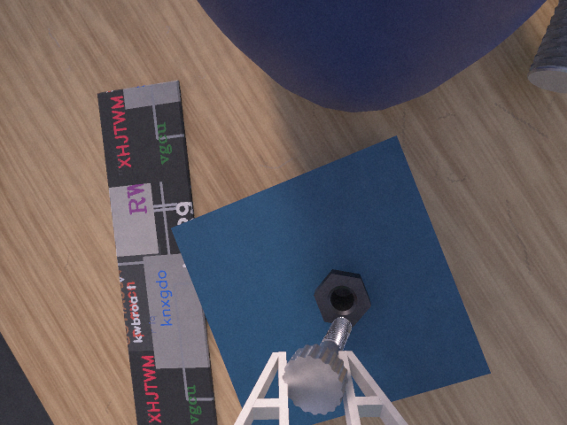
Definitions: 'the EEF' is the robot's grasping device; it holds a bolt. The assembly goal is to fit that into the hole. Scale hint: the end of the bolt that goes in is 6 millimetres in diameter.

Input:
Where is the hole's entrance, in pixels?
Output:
(342, 300)
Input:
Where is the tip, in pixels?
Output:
(342, 325)
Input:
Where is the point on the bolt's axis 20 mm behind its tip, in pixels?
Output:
(324, 360)
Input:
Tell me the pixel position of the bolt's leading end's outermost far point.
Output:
(342, 334)
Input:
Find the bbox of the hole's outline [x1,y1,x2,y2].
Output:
[330, 288, 354, 312]
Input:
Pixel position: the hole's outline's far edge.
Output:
(341, 312)
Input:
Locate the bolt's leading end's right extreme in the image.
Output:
(352, 327)
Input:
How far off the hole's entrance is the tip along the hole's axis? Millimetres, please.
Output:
8.6 mm
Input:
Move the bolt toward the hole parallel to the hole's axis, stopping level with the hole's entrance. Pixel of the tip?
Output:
(342, 316)
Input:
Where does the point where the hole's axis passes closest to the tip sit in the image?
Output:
(341, 308)
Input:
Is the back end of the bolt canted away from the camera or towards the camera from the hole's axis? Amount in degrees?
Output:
7 degrees away
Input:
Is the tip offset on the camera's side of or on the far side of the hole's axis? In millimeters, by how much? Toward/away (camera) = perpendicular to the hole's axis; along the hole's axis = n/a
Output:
5.2 mm to the far side
